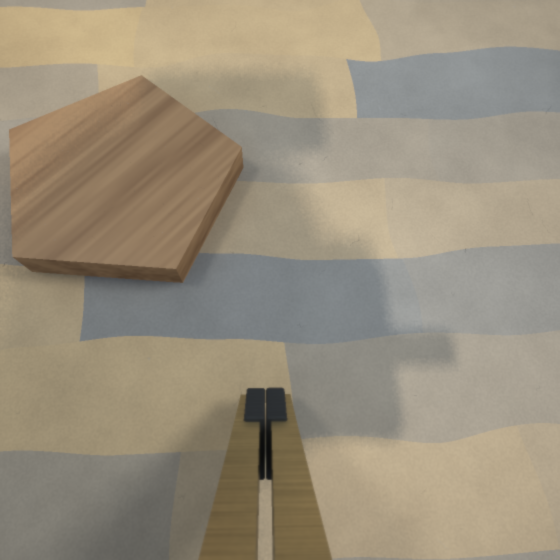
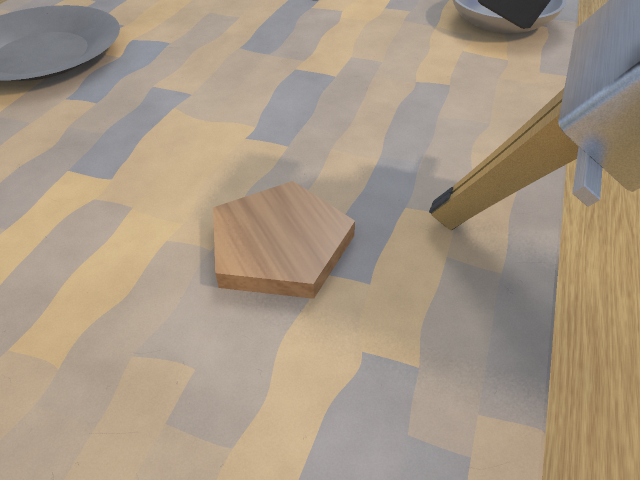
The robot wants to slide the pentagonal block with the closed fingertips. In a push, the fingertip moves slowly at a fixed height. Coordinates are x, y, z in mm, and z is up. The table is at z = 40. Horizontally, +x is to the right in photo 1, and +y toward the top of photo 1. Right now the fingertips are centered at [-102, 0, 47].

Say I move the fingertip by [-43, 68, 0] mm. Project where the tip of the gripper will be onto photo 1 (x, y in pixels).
[146, 214]

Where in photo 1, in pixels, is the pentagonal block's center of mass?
[123, 179]

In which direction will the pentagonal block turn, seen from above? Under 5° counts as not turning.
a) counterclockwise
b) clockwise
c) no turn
c
